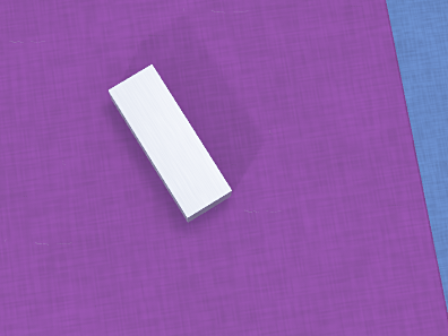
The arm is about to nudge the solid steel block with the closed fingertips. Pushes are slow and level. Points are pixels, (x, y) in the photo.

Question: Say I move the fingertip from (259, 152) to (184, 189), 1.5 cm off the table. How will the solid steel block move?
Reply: It slides, and turns clockwise by about 30° (seen from above).
